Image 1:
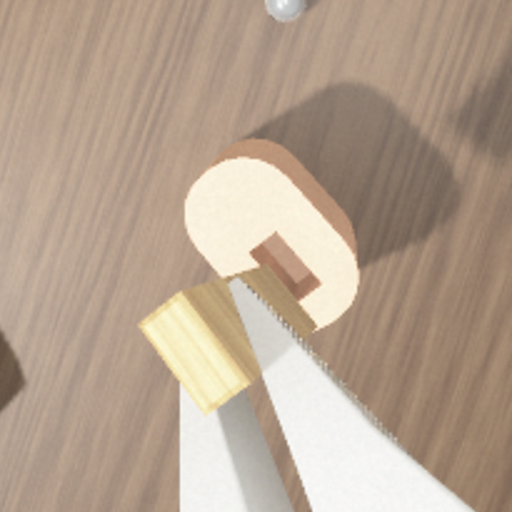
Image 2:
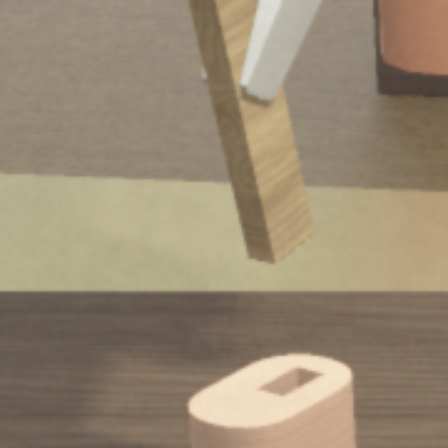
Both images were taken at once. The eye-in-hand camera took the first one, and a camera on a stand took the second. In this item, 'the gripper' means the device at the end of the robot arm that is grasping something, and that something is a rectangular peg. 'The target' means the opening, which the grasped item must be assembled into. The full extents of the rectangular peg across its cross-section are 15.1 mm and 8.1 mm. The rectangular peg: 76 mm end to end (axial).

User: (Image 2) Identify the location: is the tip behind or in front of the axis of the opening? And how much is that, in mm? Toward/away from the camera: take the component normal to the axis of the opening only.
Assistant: In front, 0.1 mm

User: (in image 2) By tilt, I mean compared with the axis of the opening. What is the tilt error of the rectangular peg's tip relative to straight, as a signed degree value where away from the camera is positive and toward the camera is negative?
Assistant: +7°

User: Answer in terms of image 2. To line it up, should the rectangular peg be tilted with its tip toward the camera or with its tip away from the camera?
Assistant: Tilt it 7° with its tip toward the camera.

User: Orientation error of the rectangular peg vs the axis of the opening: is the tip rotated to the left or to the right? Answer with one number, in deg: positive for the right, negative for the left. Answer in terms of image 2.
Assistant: 8

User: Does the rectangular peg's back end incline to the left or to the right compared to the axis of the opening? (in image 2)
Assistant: Left
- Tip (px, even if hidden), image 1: [277, 306]
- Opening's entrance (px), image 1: [284, 268]
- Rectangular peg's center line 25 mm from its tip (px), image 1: [255, 318]
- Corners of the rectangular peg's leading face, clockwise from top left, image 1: [243, 288], [267, 269], [312, 325], [287, 343]
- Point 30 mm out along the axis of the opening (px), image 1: [278, 301]
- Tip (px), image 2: [282, 248]
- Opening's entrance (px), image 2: [290, 381]
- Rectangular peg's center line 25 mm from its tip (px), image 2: [261, 154]
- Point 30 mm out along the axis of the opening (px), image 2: [283, 264]
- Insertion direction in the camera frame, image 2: [0.01, 0.94, 0.35]
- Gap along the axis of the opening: 34.2 mm
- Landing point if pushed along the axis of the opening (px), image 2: [290, 381]
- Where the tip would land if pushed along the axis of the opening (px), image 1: [284, 267]

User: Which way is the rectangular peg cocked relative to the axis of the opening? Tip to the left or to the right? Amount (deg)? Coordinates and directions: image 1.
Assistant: Right, 6°
